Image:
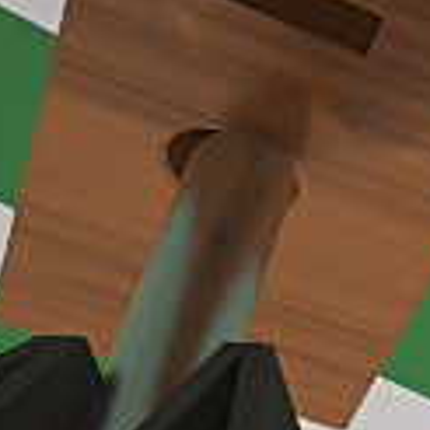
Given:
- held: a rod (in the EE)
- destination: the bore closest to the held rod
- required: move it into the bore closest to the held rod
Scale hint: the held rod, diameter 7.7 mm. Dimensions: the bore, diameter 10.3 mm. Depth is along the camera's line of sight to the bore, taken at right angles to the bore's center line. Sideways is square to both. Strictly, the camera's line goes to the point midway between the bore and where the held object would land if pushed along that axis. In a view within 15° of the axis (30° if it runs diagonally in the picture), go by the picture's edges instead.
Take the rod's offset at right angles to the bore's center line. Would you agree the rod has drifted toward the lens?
Yes
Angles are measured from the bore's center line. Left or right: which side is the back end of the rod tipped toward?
Right
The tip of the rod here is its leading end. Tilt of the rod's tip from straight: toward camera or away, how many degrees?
Away, 5.5°
